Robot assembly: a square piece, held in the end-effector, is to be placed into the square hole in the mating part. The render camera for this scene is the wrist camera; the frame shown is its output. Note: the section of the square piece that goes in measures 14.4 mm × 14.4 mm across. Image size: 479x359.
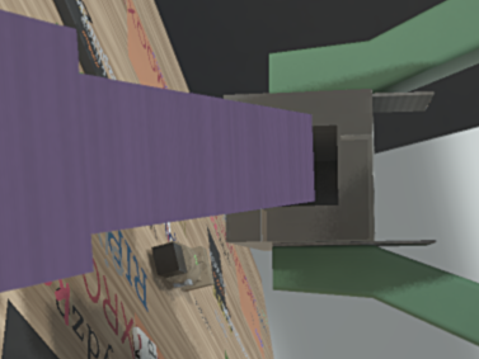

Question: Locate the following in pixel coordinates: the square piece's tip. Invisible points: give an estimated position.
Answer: [274, 159]
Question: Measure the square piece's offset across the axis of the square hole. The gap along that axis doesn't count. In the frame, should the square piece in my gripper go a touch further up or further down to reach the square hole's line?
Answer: up
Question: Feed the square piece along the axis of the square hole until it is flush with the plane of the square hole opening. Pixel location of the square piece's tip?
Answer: [288, 176]
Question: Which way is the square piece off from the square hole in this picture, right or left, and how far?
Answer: Left, 1.8 mm
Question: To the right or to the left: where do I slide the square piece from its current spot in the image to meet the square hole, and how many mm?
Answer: To the right, 1.8 mm
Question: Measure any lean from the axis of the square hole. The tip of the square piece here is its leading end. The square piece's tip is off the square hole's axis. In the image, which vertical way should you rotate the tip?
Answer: Down
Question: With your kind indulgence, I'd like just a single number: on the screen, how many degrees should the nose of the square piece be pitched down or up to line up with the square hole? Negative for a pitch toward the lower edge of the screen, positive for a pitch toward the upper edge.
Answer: -8°
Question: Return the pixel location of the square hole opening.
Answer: [297, 166]
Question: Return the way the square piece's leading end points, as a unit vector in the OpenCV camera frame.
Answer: [0.36, -0.14, 0.92]
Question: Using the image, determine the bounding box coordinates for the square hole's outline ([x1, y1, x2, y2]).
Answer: [257, 124, 338, 207]
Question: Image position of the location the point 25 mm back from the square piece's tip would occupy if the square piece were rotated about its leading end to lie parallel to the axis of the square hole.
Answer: [250, 132]
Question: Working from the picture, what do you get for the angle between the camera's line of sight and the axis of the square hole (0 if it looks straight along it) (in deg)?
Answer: 10
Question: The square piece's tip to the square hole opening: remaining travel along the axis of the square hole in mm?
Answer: Unclear from nearly end-on: roughly 18 to 35 mm. A look from the side would help.
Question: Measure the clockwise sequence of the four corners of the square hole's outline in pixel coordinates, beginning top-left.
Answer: [257, 128], [337, 124], [338, 205], [259, 207]
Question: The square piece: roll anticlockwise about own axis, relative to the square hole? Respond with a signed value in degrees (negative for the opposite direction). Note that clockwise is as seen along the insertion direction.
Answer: -1
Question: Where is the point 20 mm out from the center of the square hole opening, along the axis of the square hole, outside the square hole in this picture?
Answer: [285, 149]
